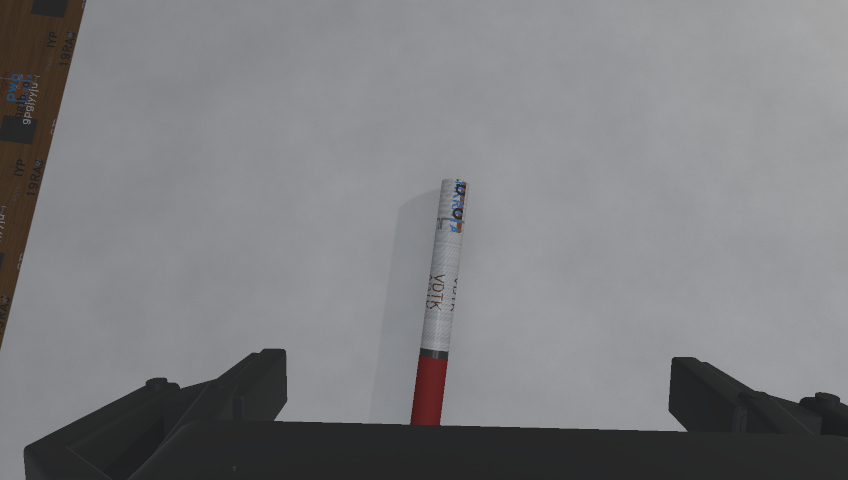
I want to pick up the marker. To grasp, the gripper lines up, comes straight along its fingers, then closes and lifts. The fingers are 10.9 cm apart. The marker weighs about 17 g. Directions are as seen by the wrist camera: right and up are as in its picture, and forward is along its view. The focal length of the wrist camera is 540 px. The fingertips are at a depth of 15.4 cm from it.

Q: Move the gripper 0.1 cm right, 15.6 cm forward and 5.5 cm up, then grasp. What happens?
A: It's held firmly, and lifts cleanly.

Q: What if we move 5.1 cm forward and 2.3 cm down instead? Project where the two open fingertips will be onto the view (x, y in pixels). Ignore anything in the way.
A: (320, 402) and (607, 409)

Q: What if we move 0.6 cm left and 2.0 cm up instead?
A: (266, 307) and (648, 313)

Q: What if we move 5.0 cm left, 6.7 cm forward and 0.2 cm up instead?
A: (207, 330) and (471, 335)
